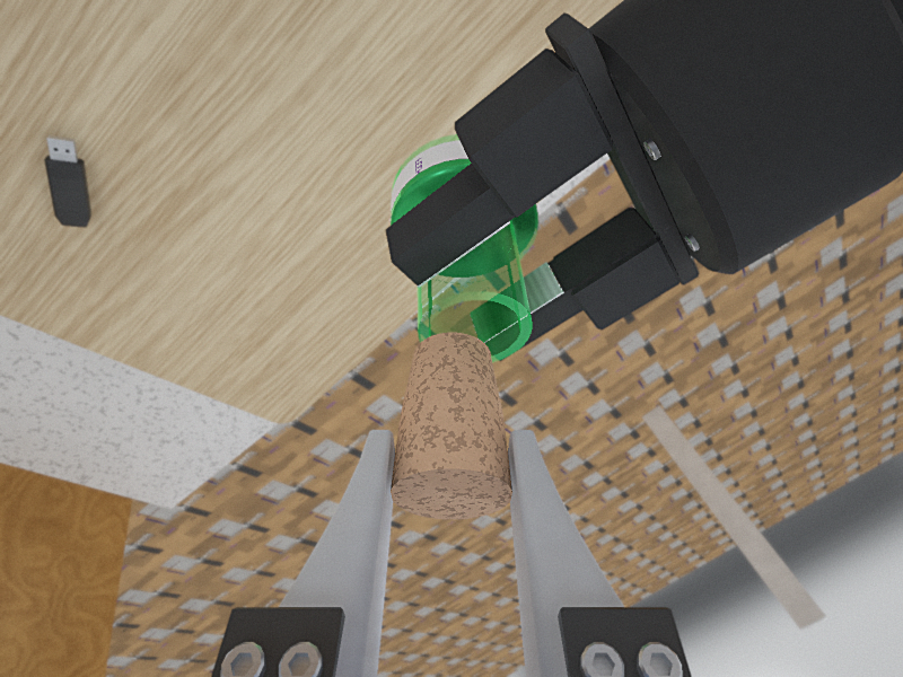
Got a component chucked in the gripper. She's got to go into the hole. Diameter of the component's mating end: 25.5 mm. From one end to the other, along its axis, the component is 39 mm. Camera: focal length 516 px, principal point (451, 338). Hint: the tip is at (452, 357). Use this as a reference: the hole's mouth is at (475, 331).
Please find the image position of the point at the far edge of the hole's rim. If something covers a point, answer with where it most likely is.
(476, 359)

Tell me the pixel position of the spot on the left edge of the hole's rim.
(429, 335)

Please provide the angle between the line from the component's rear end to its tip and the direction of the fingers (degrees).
9.3 degrees

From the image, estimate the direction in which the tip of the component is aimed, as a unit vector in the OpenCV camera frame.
[0.01, -0.76, 0.65]

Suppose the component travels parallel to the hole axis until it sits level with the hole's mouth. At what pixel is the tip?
(450, 331)

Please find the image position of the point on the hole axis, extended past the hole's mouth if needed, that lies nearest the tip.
(477, 357)

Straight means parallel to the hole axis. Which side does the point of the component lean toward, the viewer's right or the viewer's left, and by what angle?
The viewer's right, 3.0°

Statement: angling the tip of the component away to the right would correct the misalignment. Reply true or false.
false

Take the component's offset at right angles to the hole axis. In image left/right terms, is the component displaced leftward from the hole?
Yes

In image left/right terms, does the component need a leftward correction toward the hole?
No

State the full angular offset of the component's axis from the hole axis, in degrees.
3.3 degrees
